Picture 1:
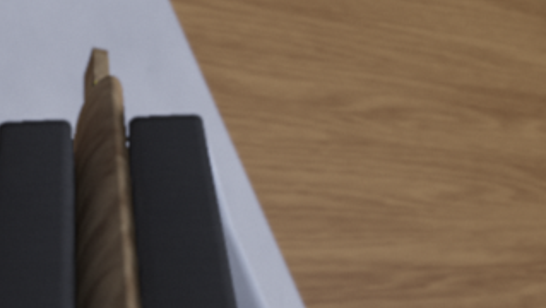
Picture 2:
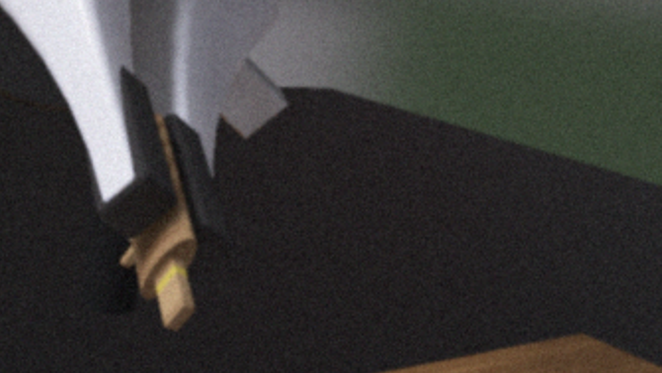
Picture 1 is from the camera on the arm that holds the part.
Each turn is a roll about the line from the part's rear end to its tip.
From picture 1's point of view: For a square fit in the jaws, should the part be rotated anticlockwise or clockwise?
Anticlockwise
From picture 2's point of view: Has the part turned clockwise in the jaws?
No
